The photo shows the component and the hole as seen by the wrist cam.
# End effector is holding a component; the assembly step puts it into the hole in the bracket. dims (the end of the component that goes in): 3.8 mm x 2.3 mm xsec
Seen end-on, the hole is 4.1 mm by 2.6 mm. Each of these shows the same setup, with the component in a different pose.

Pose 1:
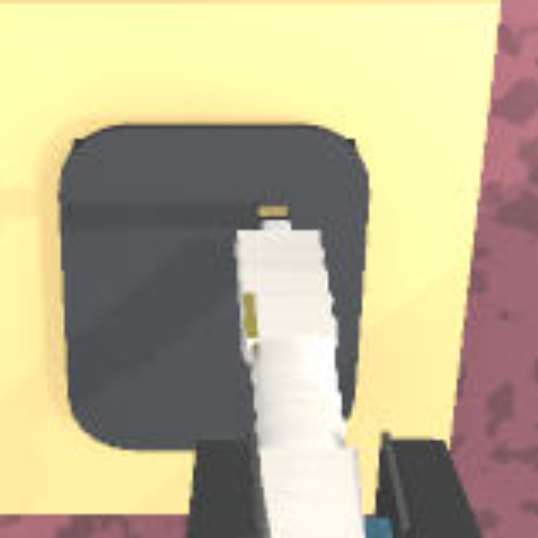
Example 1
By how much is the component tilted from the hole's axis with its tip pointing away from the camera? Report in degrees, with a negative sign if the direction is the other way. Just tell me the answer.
0

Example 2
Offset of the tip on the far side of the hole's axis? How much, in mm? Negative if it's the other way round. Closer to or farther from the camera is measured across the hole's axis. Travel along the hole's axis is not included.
0

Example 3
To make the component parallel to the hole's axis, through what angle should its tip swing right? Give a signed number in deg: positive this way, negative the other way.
0
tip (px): [275, 227]
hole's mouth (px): [274, 214]

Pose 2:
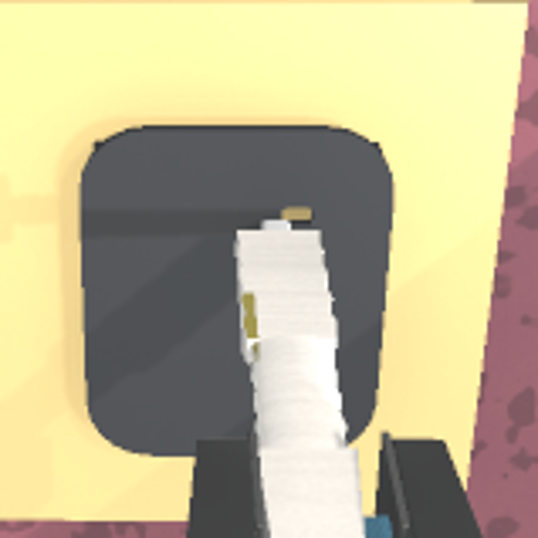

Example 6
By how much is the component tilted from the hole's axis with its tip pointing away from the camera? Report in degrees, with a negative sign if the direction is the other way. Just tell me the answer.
0

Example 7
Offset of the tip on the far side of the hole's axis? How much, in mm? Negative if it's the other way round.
0

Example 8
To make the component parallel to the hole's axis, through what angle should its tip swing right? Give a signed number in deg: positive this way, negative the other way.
0
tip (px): [275, 227]
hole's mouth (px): [297, 217]

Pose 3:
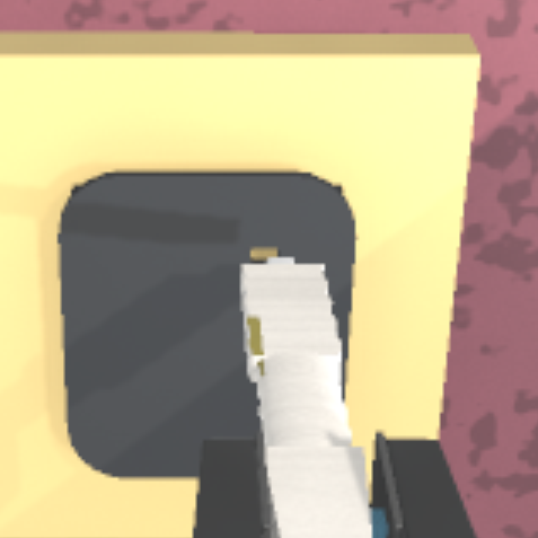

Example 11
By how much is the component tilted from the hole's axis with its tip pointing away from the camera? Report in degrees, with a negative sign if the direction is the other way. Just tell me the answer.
+6

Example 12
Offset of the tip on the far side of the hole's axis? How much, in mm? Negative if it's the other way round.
-3
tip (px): [280, 265]
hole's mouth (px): [264, 256]

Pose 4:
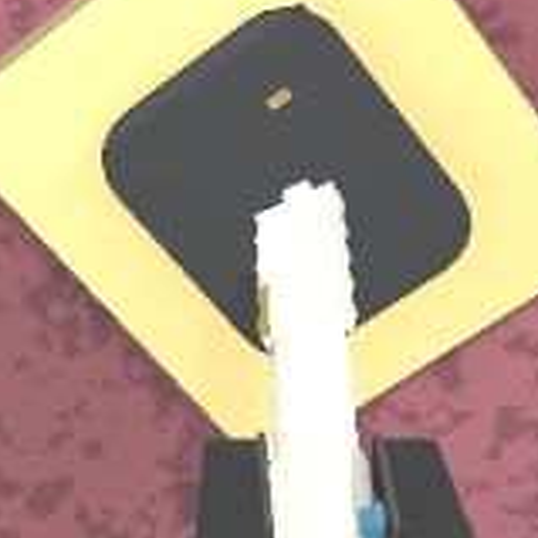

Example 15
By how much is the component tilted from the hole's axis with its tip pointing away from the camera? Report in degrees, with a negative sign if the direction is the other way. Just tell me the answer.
-5

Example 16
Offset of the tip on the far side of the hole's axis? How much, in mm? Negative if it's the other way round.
+1

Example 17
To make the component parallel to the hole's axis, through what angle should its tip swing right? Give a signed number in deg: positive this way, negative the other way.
-3
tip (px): [298, 191]
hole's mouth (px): [280, 101]

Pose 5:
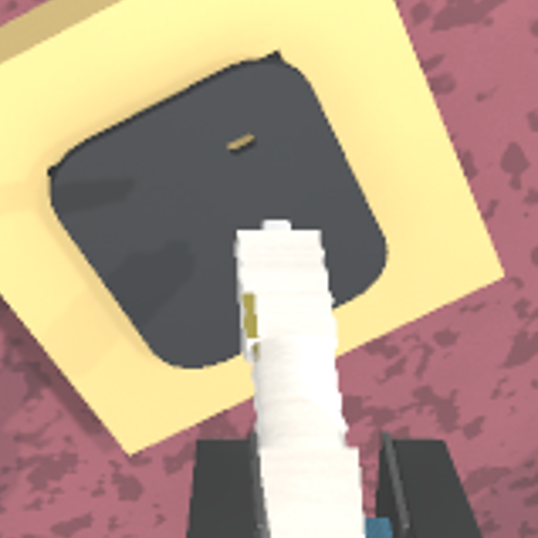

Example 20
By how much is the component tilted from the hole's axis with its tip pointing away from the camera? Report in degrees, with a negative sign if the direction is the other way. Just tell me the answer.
+16

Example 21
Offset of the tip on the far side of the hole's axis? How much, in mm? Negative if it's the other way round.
-4

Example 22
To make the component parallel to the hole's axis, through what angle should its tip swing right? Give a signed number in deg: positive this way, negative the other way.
-7
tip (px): [275, 227]
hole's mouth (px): [242, 145]

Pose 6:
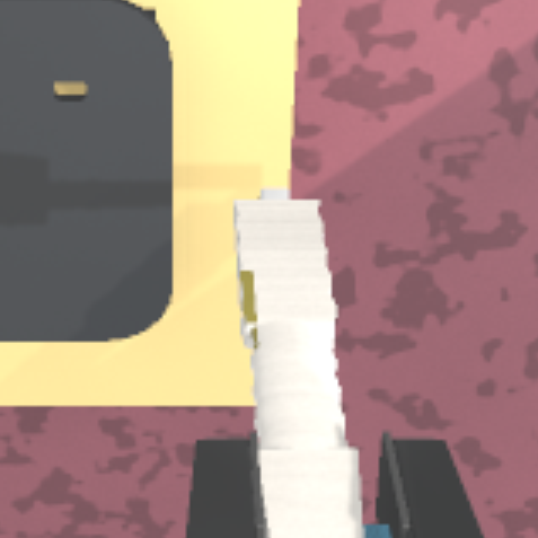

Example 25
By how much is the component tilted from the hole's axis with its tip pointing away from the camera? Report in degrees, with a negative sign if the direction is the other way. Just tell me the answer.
+1

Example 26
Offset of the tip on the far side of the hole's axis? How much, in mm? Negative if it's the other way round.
+15

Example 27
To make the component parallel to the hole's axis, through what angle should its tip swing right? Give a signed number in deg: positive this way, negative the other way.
0
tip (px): [274, 194]
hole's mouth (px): [69, 91]

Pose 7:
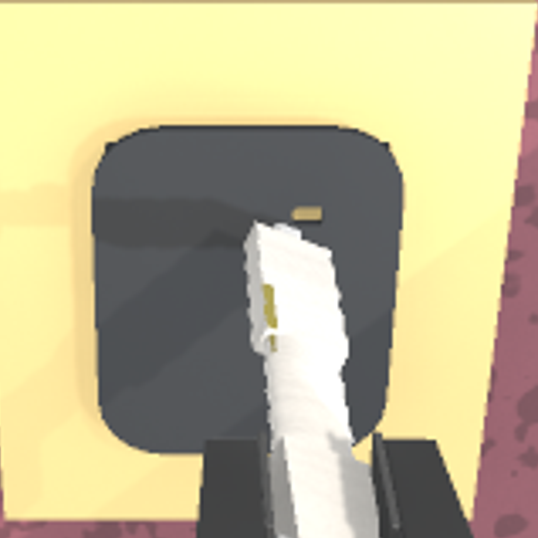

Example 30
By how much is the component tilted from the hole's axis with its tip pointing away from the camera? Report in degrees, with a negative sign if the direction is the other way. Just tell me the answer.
+1

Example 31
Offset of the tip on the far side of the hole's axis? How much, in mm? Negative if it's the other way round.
0

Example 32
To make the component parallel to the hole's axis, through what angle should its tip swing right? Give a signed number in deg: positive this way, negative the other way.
0
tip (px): [285, 233]
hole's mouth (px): [307, 217]

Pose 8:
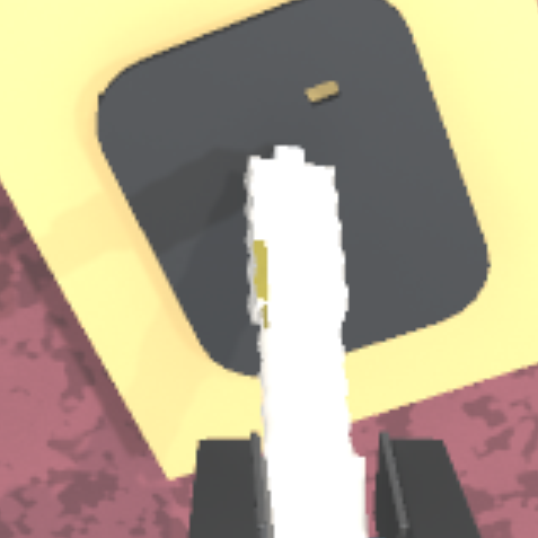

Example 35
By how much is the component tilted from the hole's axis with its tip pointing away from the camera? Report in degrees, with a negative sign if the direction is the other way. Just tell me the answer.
-8

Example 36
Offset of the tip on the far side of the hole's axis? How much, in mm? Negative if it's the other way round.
+7

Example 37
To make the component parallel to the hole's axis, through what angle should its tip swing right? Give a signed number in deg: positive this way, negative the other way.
-2
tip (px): [287, 153]
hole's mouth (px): [322, 93]
